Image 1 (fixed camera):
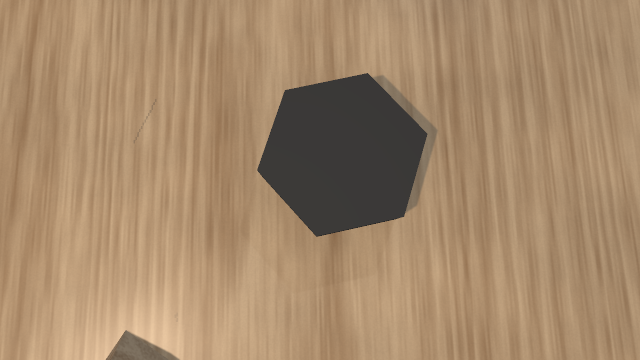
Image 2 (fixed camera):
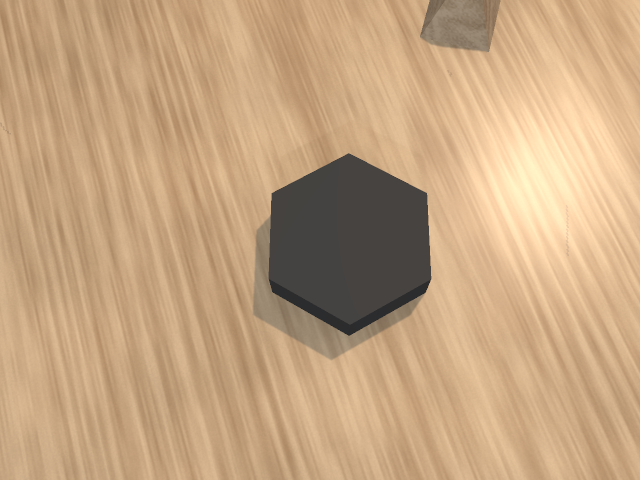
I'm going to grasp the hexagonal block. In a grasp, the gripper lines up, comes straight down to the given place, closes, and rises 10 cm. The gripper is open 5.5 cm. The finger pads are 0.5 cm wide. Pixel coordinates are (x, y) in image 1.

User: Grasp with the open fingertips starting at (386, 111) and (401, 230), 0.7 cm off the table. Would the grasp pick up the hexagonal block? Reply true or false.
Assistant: false
